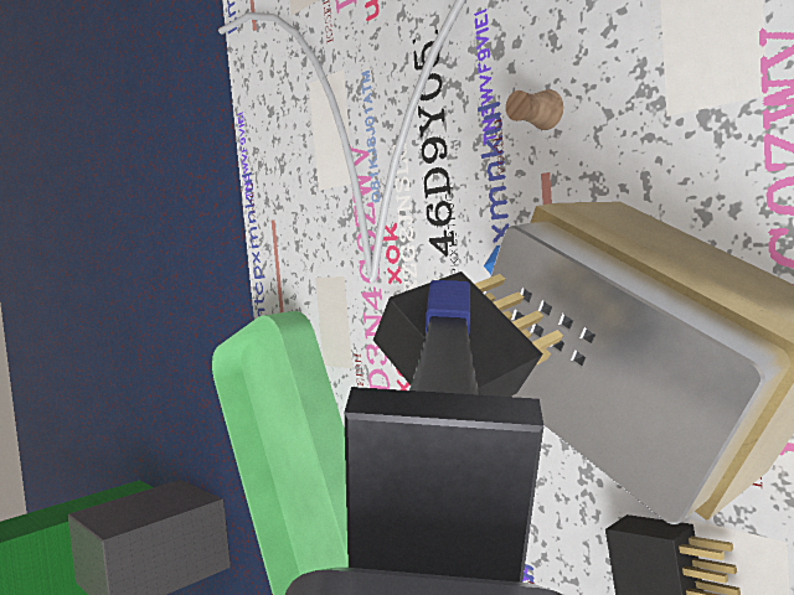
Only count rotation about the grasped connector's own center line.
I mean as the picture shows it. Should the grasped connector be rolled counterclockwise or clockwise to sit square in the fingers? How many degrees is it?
24° counterclockwise

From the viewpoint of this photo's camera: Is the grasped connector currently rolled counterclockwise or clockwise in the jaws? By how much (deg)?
24° clockwise

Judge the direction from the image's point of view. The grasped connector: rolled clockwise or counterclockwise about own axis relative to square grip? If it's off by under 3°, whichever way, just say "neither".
Clockwise
